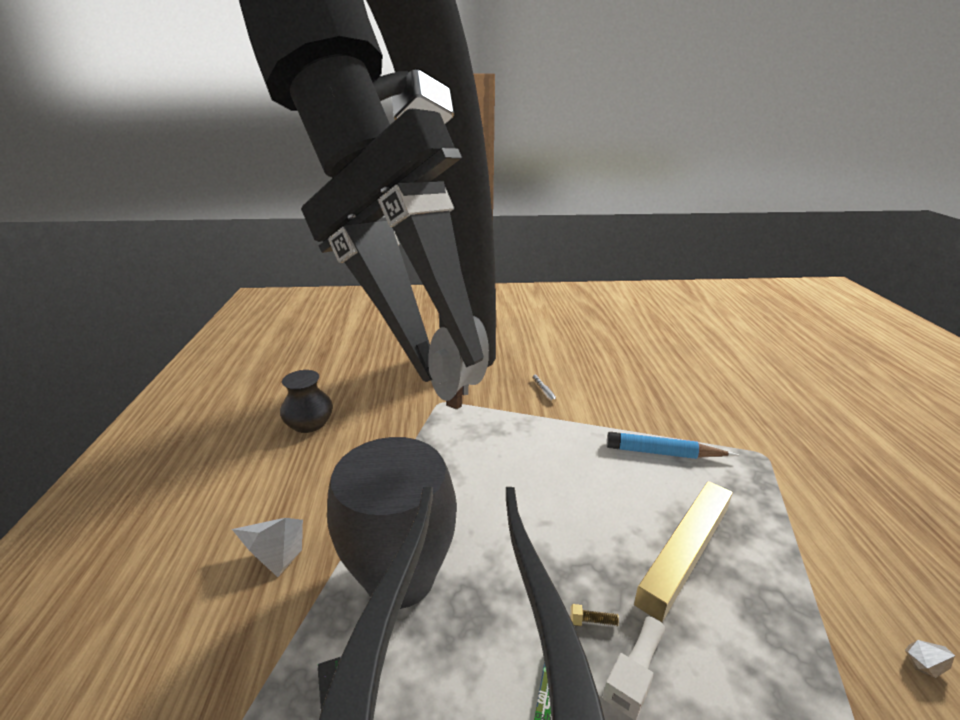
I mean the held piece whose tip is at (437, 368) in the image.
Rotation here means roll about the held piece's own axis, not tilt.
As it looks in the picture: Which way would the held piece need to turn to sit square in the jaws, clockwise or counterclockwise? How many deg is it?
counterclockwise, 31°
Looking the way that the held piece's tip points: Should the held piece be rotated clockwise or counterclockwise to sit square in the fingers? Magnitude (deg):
clockwise, 31°
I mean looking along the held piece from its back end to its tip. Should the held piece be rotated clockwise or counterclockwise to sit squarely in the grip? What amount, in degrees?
clockwise, 31°
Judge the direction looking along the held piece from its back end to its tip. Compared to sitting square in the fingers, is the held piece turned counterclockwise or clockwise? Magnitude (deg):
counterclockwise, 31°
